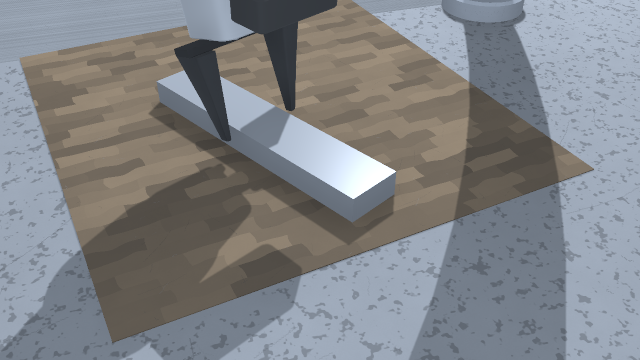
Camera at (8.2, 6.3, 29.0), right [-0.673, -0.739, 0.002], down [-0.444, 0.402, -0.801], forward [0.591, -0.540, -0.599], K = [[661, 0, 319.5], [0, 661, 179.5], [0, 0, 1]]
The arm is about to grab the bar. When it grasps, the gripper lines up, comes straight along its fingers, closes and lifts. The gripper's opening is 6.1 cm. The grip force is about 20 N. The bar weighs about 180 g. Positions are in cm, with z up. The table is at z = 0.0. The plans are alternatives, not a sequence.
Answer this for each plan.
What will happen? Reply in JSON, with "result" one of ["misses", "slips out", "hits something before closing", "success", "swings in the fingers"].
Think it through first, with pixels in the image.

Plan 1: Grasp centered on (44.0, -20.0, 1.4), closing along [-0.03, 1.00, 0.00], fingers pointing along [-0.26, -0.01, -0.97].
Open fingertips: (228, 139) and (288, 110)
Their height above the table: 1.4 cm
Way in: clear.
The fingers overlap it by 0.7 cm from their tips.
Width at the pads: 4.3 cm
Once gripped, the pads press on it head-on.
Weight: about 180 g
Center of mass: (264, 132)
The pads can hold that.
Answer: {"result": "success"}

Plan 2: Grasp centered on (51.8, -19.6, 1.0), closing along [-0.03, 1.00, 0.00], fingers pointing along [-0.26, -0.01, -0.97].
Open fingertips: (169, 106) and (227, 81)
Their height above the table: 1.0 cm
Way in: clear.
The fingers overlap it by 1.1 cm from their tips.
Width at the pads: 4.3 cm
Once gripped, the pads press on it head-on.
Weight: about 180 g
Center of mass: (264, 132)
The pads can hold that.
Answer: {"result": "success"}
